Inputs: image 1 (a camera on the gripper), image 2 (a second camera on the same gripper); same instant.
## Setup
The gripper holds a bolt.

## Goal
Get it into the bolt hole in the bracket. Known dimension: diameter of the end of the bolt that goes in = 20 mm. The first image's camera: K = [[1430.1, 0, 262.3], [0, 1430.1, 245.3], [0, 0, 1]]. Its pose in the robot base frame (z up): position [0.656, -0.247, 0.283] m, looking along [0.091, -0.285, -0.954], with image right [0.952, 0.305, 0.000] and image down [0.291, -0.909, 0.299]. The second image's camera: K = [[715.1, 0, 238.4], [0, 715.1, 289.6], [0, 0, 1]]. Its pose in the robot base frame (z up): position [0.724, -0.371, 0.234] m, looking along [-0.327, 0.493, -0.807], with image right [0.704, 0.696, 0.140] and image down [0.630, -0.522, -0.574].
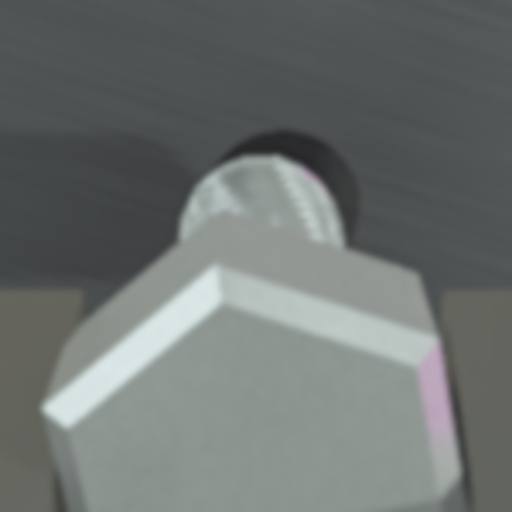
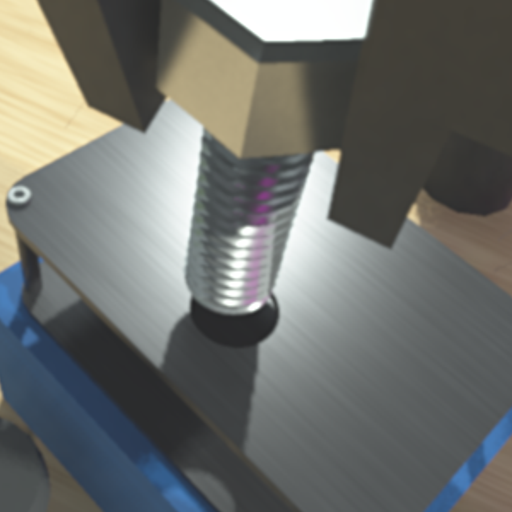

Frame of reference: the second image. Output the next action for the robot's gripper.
Move the bolt 0.3 cm right. Then push it straight in.
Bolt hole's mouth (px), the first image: (282, 206)
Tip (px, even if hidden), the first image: (261, 231)
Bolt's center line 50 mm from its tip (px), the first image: (260, 392)
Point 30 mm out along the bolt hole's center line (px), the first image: (285, 281)
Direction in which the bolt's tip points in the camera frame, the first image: [0.00, -0.30, 0.95]
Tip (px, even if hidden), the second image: (229, 277)
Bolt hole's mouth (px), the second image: (234, 308)
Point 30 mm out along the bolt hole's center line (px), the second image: (256, 220)
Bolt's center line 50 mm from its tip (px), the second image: (270, 88)
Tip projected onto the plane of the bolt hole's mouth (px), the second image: (223, 304)
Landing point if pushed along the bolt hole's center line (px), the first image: (261, 209)
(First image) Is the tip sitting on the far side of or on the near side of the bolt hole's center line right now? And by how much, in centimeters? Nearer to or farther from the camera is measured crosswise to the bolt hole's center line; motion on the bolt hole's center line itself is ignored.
0.0 cm
